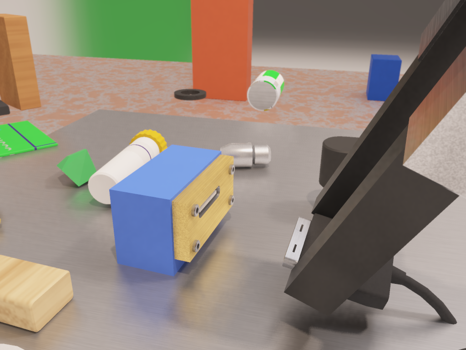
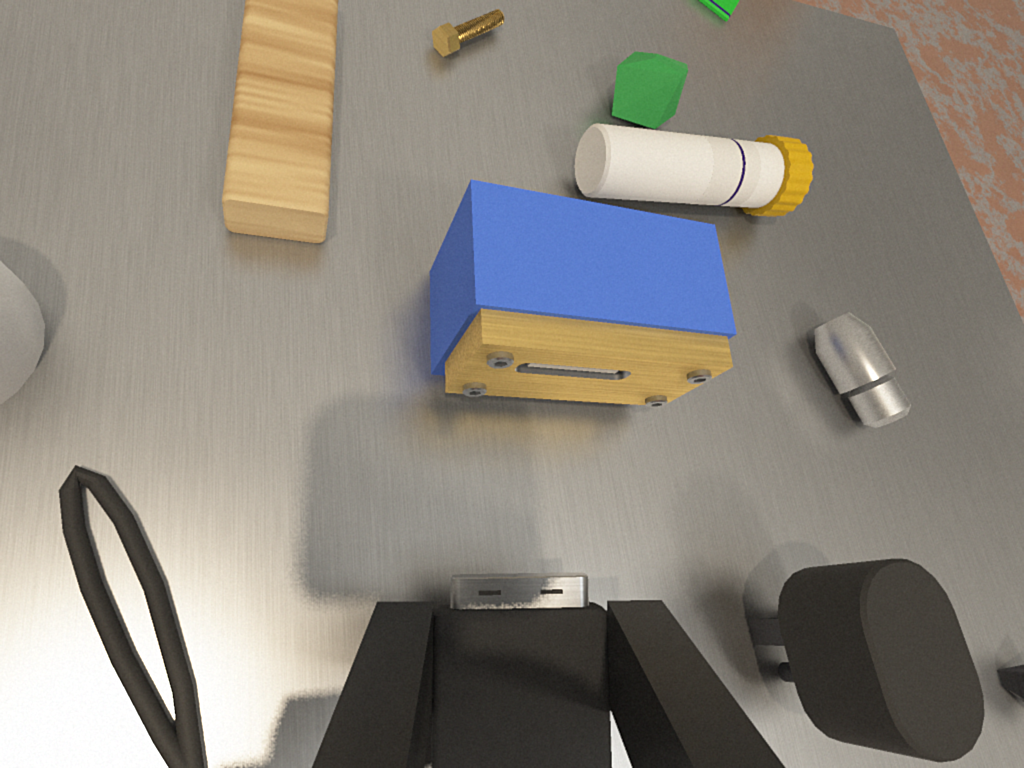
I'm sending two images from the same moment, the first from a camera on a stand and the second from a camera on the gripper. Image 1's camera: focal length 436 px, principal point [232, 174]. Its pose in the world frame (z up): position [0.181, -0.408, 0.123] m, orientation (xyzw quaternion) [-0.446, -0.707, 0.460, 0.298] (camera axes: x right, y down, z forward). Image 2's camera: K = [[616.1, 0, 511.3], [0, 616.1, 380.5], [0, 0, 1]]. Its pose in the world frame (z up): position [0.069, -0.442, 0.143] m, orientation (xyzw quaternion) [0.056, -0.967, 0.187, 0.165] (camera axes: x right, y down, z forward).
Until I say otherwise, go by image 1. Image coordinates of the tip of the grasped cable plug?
[290, 239]
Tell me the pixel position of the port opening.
[209, 201]
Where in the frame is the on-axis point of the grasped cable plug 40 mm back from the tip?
[383, 271]
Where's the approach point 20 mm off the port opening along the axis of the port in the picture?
[249, 207]
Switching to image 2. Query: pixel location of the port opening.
[574, 371]
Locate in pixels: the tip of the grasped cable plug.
[519, 574]
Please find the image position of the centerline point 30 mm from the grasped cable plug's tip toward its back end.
[521, 738]
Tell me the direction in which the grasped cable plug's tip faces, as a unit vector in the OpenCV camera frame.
[-0.01, -0.98, 0.18]
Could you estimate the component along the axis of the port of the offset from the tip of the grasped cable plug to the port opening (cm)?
4.3 cm
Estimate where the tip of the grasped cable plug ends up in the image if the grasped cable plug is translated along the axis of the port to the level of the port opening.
[507, 373]
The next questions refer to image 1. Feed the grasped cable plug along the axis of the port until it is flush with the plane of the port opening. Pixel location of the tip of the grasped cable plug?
[198, 222]
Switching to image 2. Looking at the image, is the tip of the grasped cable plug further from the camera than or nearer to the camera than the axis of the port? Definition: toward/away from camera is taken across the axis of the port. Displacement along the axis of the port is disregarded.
nearer
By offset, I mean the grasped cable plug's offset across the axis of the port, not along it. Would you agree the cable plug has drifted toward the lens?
Yes
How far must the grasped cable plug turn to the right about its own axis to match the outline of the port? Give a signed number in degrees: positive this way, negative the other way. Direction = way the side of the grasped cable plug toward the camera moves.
16
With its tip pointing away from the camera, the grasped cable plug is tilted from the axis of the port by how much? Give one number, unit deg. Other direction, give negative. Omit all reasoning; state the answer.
-10
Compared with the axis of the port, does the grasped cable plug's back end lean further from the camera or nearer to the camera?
further
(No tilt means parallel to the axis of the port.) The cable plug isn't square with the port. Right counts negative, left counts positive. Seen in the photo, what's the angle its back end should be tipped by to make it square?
-3°
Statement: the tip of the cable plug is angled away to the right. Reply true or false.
true
